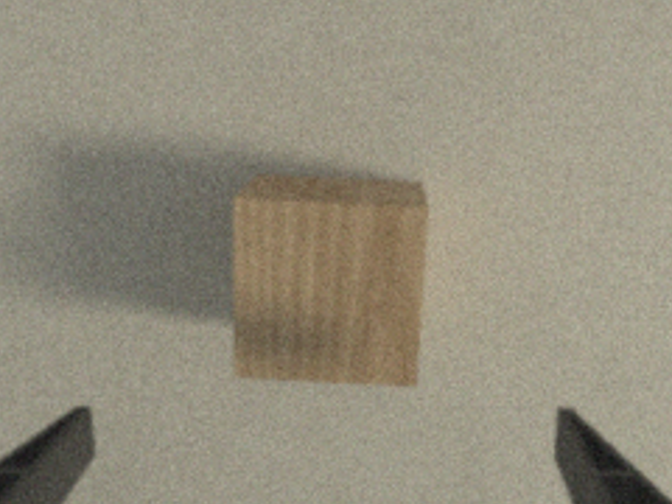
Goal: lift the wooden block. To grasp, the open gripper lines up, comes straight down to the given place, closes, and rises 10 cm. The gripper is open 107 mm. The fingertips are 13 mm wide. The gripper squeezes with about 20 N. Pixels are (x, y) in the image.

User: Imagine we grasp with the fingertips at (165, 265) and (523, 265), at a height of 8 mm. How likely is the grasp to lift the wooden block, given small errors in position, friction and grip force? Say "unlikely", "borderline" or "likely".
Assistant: likely
